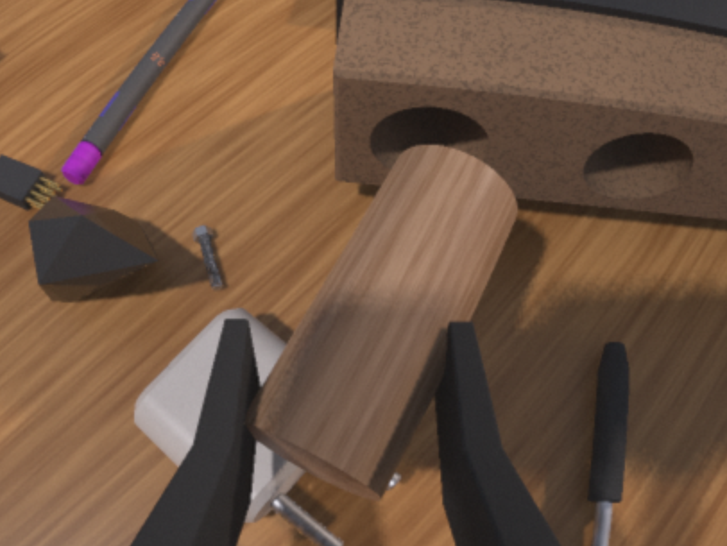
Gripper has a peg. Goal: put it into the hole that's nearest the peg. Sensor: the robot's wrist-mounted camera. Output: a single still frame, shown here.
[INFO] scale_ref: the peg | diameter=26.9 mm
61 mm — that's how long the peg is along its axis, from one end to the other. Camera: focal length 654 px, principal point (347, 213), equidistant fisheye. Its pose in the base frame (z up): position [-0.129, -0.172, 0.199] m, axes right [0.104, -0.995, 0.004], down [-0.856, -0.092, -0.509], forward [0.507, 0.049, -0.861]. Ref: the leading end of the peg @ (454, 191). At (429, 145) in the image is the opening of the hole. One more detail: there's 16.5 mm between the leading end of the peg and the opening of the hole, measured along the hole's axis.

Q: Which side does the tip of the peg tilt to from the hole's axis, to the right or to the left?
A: right
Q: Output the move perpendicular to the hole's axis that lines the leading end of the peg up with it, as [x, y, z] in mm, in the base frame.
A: [0.0, 5.0, -7.3]
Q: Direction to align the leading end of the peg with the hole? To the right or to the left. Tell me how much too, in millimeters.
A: 6 mm left
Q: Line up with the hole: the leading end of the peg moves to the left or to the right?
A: left
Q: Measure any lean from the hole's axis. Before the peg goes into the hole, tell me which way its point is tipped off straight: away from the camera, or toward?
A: Away
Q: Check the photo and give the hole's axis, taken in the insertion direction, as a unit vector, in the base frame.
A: [1.00, 0.00, 0.00]
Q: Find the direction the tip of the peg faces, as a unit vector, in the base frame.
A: [0.93, -0.37, -0.01]
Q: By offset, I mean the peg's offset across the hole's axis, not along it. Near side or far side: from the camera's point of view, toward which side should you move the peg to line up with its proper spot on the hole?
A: Far side
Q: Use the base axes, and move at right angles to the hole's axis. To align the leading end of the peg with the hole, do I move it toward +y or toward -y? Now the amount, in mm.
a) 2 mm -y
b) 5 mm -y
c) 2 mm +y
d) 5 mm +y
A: d
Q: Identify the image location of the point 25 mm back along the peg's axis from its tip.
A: (402, 292)
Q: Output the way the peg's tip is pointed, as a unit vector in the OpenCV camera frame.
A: [0.46, -0.76, 0.46]
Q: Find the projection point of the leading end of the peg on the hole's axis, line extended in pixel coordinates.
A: (426, 208)
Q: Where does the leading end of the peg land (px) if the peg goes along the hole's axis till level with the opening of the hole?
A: (455, 128)
